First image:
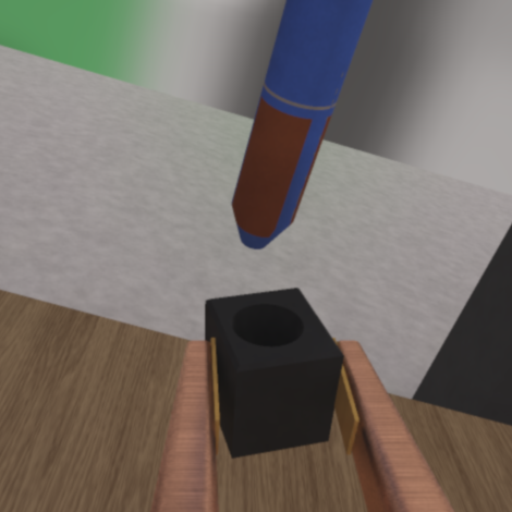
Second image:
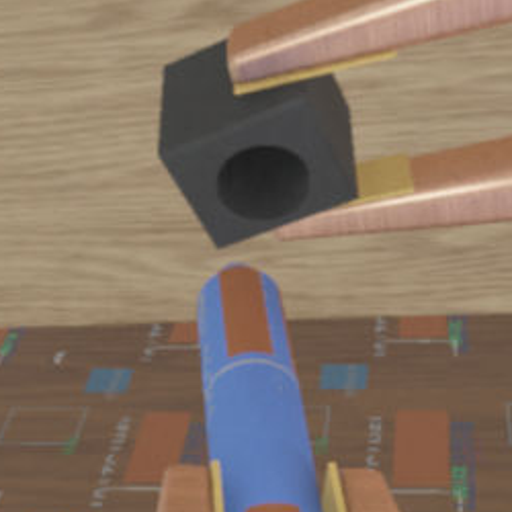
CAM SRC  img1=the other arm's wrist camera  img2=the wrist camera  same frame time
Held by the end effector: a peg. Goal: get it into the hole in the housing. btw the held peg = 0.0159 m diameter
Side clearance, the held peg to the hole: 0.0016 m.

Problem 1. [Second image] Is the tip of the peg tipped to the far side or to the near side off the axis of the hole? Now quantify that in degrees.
12 degrees to the far side
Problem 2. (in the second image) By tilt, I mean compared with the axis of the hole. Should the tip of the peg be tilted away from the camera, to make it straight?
No
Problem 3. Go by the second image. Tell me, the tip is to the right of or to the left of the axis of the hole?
Left
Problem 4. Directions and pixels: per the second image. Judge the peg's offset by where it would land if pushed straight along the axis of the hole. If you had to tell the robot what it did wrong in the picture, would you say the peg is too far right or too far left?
I'd say it's too far left.
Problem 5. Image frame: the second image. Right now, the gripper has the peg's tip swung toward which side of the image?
Left
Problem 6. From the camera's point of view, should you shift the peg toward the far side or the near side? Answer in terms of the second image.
The near side
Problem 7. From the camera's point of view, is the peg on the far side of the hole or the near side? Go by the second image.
The far side
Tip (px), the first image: (253, 241)
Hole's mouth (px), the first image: (267, 324)
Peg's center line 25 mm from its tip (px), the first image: (281, 152)
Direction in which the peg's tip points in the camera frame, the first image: [-0.19, 0.72, 0.67]
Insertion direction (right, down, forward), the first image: [0.00, 0.81, 0.59]
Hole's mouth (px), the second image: (263, 183)
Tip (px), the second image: (235, 277)
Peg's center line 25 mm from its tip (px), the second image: (245, 350)
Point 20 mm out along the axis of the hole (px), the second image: (264, 250)
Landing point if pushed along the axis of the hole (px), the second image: (235, 206)
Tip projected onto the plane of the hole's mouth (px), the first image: (248, 310)
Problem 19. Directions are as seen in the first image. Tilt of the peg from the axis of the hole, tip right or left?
Left
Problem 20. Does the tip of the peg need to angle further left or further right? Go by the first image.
Further right
